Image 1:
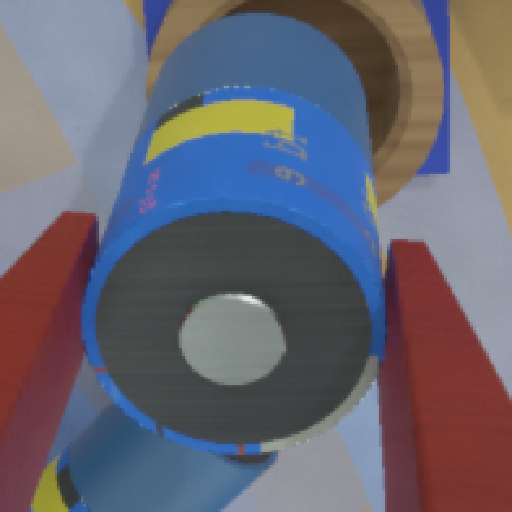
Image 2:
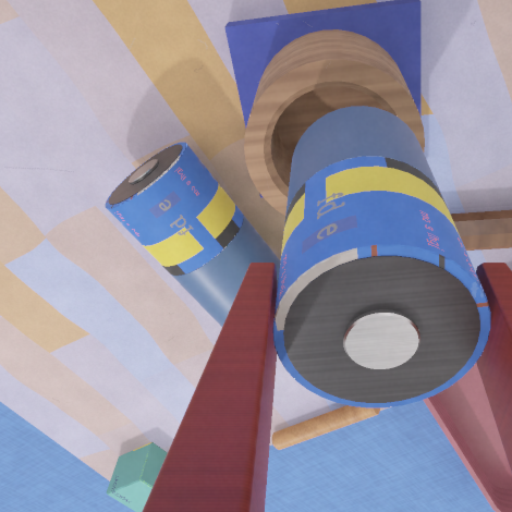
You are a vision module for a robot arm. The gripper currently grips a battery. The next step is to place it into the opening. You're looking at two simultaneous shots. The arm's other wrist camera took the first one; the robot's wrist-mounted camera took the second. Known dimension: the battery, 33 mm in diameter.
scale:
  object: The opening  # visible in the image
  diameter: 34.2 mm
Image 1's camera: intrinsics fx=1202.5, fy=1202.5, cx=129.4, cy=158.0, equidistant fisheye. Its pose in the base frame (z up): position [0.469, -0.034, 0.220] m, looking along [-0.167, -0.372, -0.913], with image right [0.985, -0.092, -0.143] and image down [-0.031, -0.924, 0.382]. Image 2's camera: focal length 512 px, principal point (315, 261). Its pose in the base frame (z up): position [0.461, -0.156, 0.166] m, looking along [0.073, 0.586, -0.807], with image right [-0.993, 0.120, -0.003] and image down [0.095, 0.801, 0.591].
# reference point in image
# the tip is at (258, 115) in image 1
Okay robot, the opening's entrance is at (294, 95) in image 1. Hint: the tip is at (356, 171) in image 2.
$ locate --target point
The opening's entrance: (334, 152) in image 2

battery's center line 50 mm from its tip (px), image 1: (238, 283)
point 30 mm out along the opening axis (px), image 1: (291, 168)
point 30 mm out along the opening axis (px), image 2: (337, 209)
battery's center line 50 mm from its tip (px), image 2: (374, 293)
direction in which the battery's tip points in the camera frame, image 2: [0.01, -0.56, 0.83]
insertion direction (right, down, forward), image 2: [0.00, -0.59, 0.81]
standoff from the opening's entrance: 10.7 mm
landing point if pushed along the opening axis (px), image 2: (354, 153)
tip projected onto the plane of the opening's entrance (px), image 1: (261, 92)
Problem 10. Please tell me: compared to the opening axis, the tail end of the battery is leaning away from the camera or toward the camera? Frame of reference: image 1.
away
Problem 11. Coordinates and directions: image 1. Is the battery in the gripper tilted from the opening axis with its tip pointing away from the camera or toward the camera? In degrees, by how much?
toward, 2°
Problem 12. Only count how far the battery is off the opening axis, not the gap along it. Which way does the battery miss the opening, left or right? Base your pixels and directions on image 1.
left
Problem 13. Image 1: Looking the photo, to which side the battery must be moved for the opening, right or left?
Right
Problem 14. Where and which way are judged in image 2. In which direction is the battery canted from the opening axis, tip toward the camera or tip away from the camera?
away
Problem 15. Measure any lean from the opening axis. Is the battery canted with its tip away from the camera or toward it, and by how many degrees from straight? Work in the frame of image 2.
Tip away from the camera, 2°
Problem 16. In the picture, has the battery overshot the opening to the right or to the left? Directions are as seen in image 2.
It has overshot to the right.
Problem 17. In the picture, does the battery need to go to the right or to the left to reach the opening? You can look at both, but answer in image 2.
It needs to go to the left.
